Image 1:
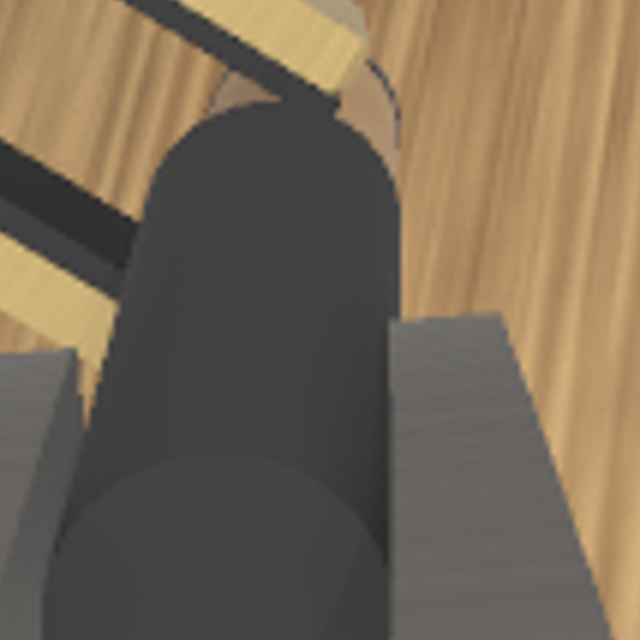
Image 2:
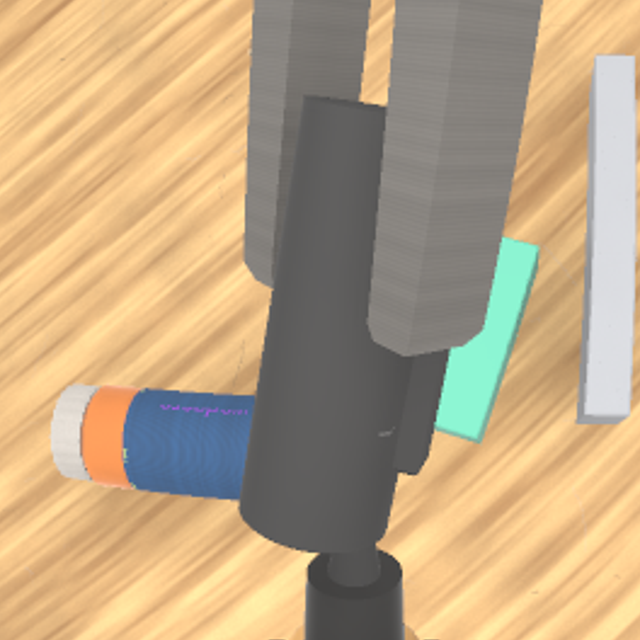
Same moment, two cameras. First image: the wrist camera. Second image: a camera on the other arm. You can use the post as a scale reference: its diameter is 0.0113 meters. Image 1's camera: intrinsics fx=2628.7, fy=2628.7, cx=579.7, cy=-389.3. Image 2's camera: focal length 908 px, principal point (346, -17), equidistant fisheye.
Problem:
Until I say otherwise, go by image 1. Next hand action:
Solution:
Tilt the held part's rear end 11° up in the image, pivoting on its leading end. Move the held part 5 mm down in the image. Then guide it straight on.
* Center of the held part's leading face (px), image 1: (273, 220)
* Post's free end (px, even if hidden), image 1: (270, 297)
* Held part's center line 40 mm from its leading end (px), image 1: (222, 587)
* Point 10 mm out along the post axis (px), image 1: (261, 342)
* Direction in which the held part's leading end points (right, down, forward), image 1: [-0.06, -0.17, 0.98]
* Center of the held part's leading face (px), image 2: (312, 517)
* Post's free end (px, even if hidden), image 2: (354, 516)
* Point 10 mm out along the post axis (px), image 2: (354, 436)
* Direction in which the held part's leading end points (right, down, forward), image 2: [-0.16, 0.98, -0.08]
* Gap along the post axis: 1 mm
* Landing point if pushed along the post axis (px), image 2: (312, 528)
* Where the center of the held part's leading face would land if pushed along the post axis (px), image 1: (274, 215)
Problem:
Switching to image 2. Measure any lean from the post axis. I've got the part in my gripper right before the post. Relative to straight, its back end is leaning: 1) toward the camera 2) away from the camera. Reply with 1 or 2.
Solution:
2
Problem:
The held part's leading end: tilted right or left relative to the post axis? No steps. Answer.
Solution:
Left
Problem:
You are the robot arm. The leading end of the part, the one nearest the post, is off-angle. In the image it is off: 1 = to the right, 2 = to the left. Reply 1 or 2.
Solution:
2
